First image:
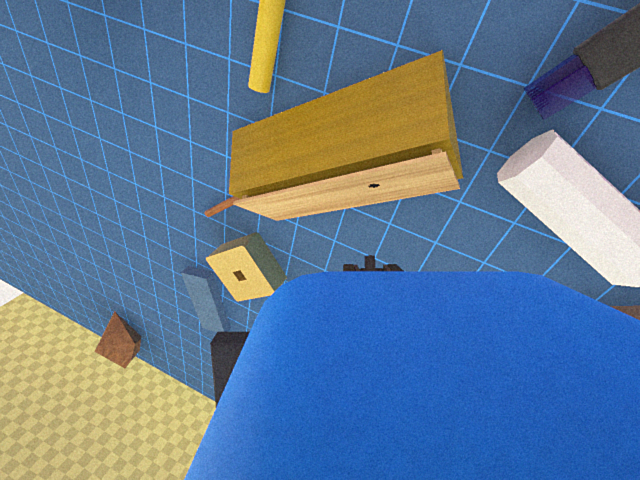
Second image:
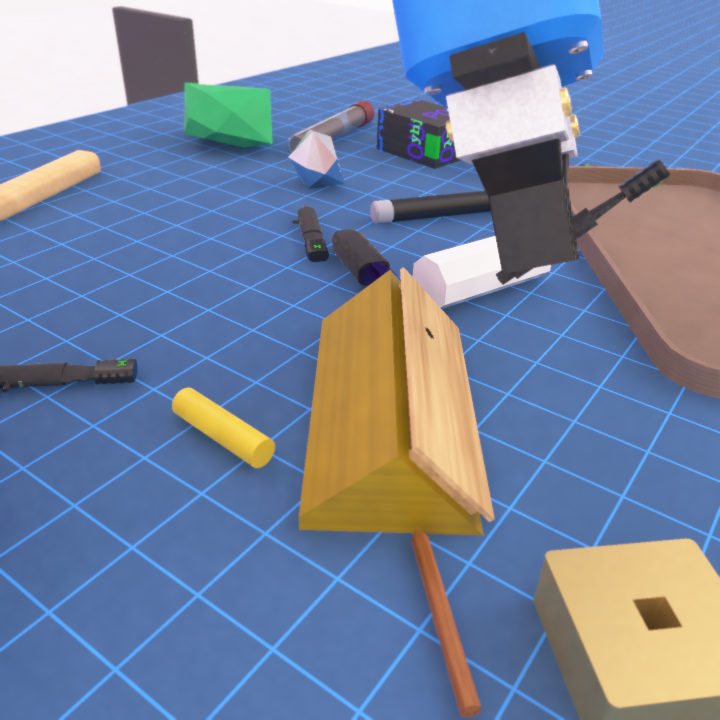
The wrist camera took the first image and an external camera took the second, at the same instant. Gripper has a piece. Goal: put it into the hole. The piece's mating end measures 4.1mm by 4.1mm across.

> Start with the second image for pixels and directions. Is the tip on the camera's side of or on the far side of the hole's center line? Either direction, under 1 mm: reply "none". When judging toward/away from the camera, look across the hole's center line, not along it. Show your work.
The second image: tip at [499, 279], hole at [429, 333]
The first image: tip at [369, 256], hole at [373, 185]
Let g be the gap along the axis, d the offset away from the second image's camera, and s the offset downward in the second image
s ≈ -1.6 mm
In the second image it looks 27.4 mm out along the axis: 0.96 g + 0.28 d = 27.4
In the first image it looks -2.5 mm across the axis (right is positive): 0.99 d - 0.14 s = -2.5
Solving: g = 29.3 mm, d = -2.8 mm
=> Camera's side
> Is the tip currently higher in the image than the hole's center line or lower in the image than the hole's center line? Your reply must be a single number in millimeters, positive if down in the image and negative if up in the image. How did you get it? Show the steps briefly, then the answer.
Tip at [499, 279], hole at [429, 333]
Gap along the axis ≈ 29.4 mm
Pushed straight in, it lands at [424, 330]
Its miss has a component of 4.9 px up in the image
Scale that way ≈ 3.02 px/mm
Offset = 4.9 / 3.02 = 1.6 mm
=> -1.6
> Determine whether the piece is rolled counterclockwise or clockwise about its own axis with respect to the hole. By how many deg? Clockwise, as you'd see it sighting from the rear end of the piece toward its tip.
Clockwise, 22 degrees
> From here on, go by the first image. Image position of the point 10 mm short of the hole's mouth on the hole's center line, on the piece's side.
[374, 209]
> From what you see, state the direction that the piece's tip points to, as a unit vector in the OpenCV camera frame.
[0.00, -0.98, 0.19]
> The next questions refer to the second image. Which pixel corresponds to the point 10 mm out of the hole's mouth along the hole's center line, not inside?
[453, 316]
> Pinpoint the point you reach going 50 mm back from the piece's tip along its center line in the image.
[645, 179]
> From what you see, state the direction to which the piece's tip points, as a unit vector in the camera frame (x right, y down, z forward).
[-0.76, 0.53, 0.38]
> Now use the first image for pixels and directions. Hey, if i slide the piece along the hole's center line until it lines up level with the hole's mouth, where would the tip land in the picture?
[367, 184]
